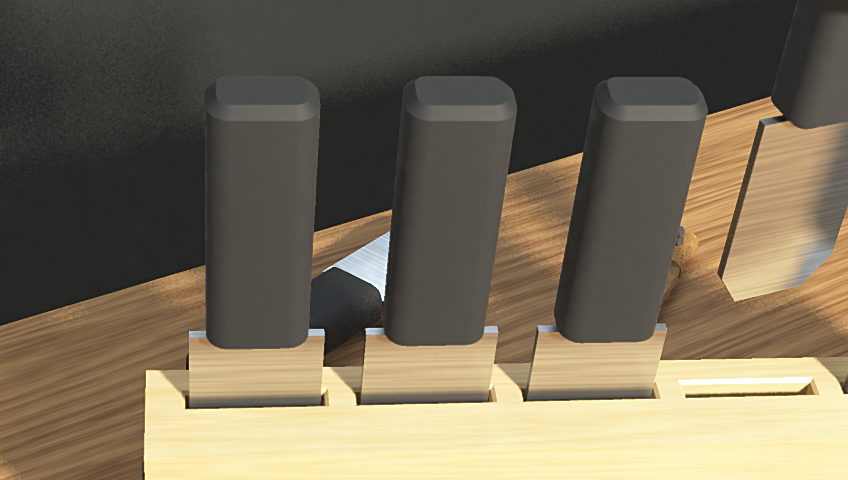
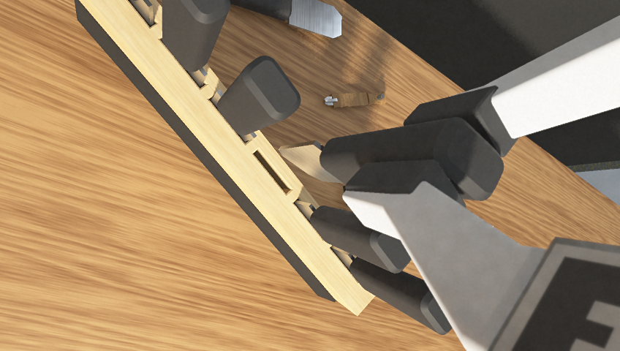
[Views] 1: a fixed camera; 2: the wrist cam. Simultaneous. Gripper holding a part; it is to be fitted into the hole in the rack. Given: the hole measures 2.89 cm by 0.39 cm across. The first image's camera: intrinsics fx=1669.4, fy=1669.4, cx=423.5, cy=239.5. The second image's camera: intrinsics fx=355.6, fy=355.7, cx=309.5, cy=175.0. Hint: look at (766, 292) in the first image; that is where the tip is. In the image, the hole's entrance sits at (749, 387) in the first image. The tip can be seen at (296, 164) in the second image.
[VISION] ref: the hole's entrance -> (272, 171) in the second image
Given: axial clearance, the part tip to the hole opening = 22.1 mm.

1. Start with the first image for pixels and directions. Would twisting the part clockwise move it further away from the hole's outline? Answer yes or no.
No

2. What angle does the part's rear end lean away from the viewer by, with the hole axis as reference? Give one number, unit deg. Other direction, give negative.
1

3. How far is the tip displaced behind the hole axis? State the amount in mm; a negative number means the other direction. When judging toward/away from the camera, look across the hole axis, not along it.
6.1

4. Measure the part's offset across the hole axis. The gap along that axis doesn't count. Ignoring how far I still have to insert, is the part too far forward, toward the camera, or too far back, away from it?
It's too far back.

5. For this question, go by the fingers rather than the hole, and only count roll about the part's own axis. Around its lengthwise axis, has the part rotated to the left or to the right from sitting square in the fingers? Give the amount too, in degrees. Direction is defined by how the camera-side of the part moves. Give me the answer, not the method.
Right, 15°

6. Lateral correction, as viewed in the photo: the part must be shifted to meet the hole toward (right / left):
Right

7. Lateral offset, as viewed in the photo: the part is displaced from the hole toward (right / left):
Left
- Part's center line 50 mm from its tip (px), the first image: (825, 98)
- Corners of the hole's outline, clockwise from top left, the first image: (682, 382), (810, 379), (815, 392), (686, 395)
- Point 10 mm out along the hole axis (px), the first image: (759, 354)
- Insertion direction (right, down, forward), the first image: [-0.08, 0.75, 0.66]
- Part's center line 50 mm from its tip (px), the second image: (346, 163)
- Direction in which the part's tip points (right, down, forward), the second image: [-0.40, -0.02, 0.92]
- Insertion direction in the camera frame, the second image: [-0.38, -0.02, 0.92]
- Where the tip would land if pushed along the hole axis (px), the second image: (282, 165)
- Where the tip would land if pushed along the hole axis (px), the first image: (744, 365)

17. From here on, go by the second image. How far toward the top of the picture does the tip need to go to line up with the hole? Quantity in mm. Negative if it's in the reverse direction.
-3.7

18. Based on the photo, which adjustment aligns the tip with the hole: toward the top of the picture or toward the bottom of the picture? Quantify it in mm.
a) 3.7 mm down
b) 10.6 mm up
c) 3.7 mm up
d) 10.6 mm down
a
